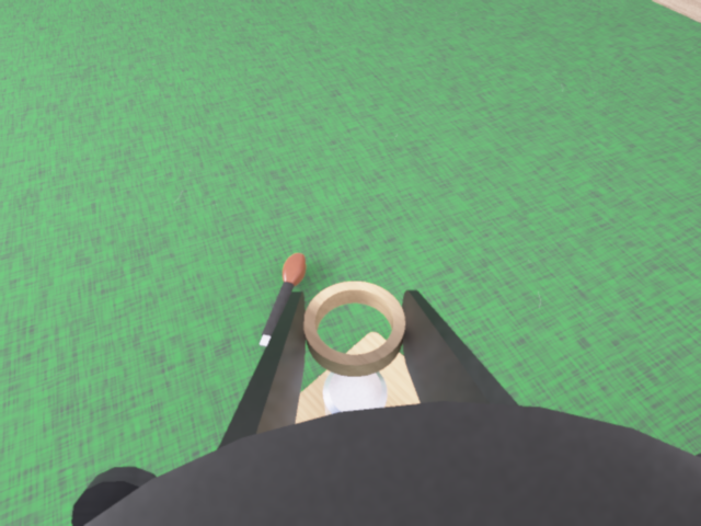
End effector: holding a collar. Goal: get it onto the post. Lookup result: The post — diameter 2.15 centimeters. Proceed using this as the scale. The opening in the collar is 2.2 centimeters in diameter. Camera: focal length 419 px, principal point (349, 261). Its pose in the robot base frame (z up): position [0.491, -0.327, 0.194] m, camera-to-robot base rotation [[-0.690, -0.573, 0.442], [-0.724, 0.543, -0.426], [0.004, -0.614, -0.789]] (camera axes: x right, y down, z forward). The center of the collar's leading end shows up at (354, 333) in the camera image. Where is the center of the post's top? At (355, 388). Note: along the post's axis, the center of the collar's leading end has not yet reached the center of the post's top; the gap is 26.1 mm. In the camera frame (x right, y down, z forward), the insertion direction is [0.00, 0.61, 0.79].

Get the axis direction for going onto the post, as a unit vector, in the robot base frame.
[0.00, 0.00, -1.00]
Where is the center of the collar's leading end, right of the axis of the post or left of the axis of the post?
Left
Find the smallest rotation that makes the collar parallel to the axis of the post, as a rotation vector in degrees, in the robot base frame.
[-3, -5, 0]
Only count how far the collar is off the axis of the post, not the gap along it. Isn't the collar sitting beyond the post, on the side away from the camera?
Yes
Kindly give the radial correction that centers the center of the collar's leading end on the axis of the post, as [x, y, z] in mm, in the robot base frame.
[-5.2, 4.1, 0.0]
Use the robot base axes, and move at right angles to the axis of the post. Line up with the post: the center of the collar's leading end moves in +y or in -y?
+y
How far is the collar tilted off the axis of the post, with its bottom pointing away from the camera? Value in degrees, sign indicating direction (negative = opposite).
-5
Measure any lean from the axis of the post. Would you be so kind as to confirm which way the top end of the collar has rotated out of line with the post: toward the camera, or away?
Away
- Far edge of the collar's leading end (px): (355, 295)
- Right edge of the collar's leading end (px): (403, 334)
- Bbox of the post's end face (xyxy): [329, 363, 381, 415]
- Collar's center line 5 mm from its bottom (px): (354, 323)
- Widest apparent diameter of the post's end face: 53 px
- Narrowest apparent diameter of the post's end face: 51 px
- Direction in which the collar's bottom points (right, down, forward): [0.02, 0.69, 0.73]
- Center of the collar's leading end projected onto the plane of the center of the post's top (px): (353, 369)
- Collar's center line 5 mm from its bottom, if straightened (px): (354, 324)
